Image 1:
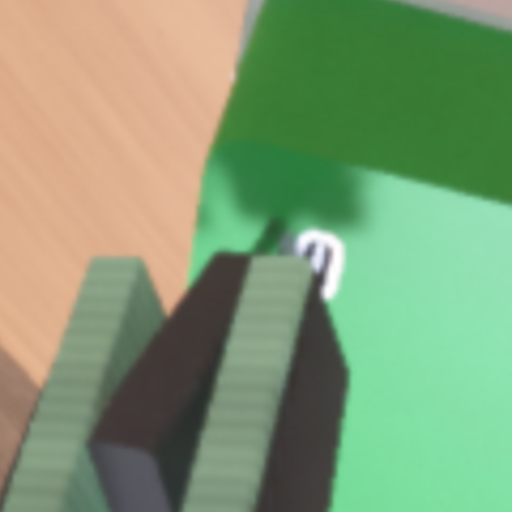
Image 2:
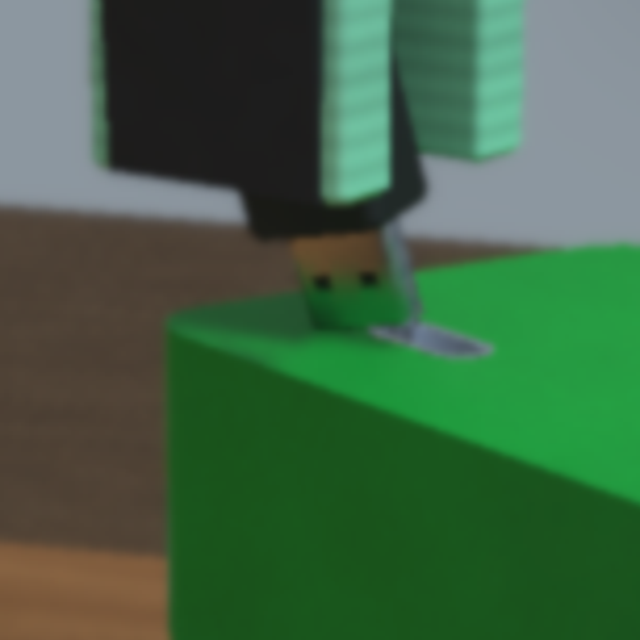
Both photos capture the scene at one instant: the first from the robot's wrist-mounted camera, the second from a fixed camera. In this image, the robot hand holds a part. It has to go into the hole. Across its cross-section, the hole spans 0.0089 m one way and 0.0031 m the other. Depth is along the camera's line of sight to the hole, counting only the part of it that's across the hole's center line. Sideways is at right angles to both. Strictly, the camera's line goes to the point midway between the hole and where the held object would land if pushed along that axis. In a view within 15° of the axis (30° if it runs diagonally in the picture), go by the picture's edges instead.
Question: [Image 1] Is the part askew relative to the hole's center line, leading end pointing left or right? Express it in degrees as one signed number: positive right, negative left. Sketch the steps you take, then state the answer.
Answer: Leading end at [286, 251]
30 mm back along its center line: [150, 455]
If it were straight, that would be at [218, 508]
The difference has a component of 77.8 px left
At about 11.53 px/mm, that's 77.8 / 11.53 = 6.7 mm
Its back end leans asin(6.7 / 30) = 13° that way, so its leading end points right
Answer: 13

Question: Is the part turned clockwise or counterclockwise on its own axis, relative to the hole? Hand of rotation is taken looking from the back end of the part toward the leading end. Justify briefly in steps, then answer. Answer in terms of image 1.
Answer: Across its leading end, its midline runs from [274, 249] to [297, 252]
Matched to the hole, that would run from [274, 246] to [297, 256]
So it's rolled about 21° counterclockwise
Answer: counterclockwise

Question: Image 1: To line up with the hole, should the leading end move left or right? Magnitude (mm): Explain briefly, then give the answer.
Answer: Leading end at [286, 251], hole at [315, 267]
Gap along the axis ≈ 1.0 mm
Pushed straight in, it lands at [288, 243]
Its miss has a component of 32.7 px left
Scale that way ≈ 10.07 px/mm
Offset = 32.7 / 10.07 = 3.2 mm
Answer: right, 3.2 mm

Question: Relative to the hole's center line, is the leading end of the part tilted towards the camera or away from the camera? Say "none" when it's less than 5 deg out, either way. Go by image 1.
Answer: away

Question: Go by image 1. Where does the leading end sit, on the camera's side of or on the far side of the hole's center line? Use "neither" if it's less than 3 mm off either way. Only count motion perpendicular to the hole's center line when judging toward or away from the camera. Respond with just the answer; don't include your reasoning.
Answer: neither

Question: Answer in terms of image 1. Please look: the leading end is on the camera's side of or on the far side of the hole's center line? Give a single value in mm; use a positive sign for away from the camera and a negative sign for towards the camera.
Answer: -2.4
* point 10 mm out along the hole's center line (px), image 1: [295, 345]
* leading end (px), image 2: [368, 323]
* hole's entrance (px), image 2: [431, 339]
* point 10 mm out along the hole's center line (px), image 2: [433, 186]
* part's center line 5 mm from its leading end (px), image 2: [349, 249]
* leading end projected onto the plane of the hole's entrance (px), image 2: [368, 338]
